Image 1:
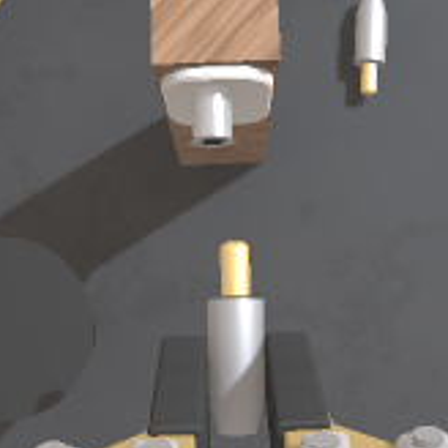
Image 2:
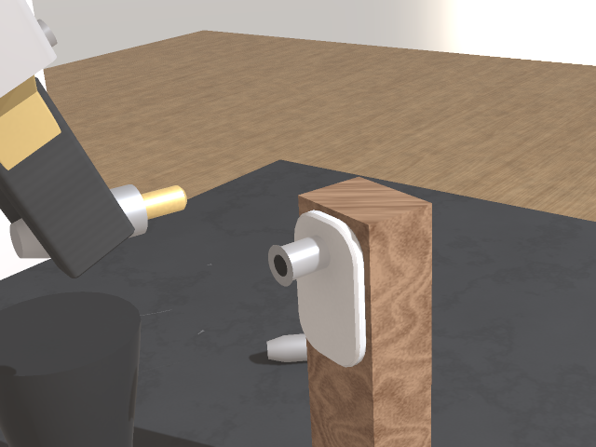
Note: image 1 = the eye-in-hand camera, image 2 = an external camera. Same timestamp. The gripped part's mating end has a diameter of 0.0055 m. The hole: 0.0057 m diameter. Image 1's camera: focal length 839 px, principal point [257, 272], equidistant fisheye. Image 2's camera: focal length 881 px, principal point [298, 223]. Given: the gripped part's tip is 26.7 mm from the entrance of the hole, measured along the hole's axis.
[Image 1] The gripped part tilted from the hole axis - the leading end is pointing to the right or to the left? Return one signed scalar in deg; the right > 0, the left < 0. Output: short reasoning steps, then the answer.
Leading end at [234, 243]
30 mm back along its center line: [237, 399]
If it were straight, that would be at [240, 399]
The difference has a component of 3.7 px to the left
At about 5.26 px/mm, that's 3.7 / 5.26 = 0.7 mm
Its tail end leans asin(0.7 / 30) = 1° that way, so its leading end points to the right
=> 1
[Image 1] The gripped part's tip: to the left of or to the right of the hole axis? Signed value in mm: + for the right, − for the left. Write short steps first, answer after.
Leading end at [234, 243], hole at [213, 141]
Gap along the axis ≈ 26.7 mm
Pushed straight in, it lands at [229, 109]
Its miss has a component of 17.5 px to the right
Scale that way ≈ 4.7 px/mm
Offset = 17.5 / 4.7 = 3.7 mm
=> 3.7
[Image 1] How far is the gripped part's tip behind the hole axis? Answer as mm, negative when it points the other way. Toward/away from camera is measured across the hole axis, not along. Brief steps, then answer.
Image 1: leading end at [234, 243], hole at [213, 141]
Image 2: leading end at [182, 196], hole at [280, 265]
Let g be the gap along the axis, d the offset away from image 1's camera, and s the offset to the right in image 1
s ≈ 3.7 mm
In image 1 it looks 19.5 mm out along the axis: 0.97 g + 0.24 d = 19.5
In image 2 it looks -21.0 mm across the axis (down is positive): 0.87 d + 0.49 s = -21.0
Solving: g = 26.6 mm, d = -26.2 mm
=> -26.2
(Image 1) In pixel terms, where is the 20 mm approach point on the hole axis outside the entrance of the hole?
[216, 228]
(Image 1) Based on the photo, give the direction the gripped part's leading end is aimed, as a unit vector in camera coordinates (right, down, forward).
[-0.02, -1.00, 0.09]
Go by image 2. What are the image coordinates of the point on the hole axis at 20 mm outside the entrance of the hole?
[210, 290]
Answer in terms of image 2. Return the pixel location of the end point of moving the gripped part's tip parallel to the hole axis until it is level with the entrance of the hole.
[283, 168]
